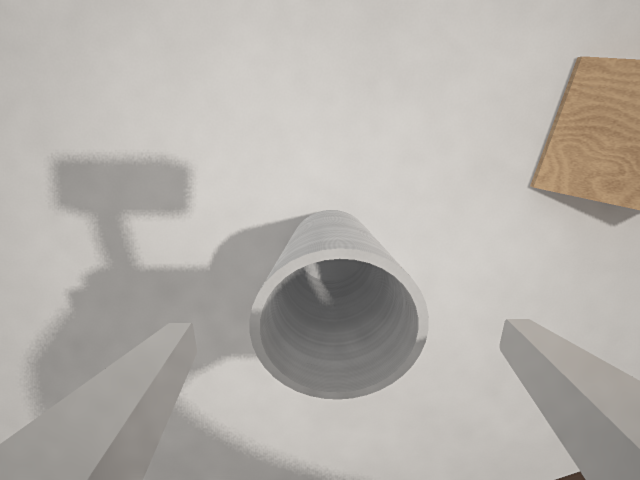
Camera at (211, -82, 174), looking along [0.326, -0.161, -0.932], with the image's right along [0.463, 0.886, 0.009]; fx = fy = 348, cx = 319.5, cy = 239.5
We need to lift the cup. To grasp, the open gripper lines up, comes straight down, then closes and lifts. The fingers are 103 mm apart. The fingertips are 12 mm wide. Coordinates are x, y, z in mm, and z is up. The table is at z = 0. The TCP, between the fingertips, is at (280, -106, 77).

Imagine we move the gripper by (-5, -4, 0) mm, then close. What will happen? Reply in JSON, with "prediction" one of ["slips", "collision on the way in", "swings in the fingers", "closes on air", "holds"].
{"prediction": "closes on air"}

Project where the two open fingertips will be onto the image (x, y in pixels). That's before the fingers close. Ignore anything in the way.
(177, 329) and (486, 326)

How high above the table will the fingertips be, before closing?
77 mm

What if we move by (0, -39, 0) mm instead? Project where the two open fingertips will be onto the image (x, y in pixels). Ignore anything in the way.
(102, 380) and (394, 376)

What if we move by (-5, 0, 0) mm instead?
(185, 325) and (497, 321)

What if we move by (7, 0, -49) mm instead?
(237, 282) and (454, 279)

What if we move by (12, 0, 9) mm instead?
(207, 381) and (526, 377)

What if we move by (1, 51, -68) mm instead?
(326, 212) and (534, 210)

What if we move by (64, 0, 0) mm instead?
(289, 456) and (549, 453)

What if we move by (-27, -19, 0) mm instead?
(95, 297) and (419, 293)
